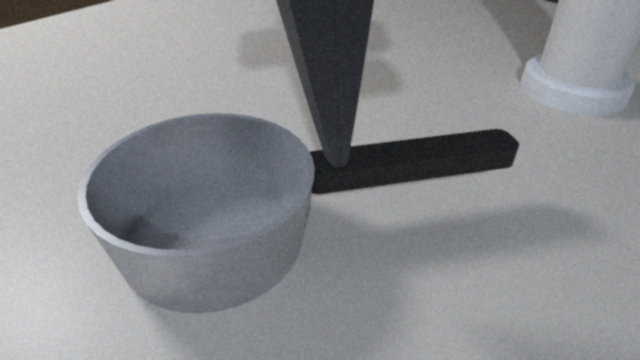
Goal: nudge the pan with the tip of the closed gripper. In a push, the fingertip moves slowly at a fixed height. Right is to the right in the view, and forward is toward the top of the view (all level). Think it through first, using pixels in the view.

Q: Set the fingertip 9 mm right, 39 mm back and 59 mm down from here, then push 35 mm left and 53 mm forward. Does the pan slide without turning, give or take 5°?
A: Center of mass: (228, 210)
Path: (352, 315) to (285, 233)
Looking along the push, its line passes 22 mm right of the center of mass.
Pushing on the right turns it counterclockwise.
Answer: No
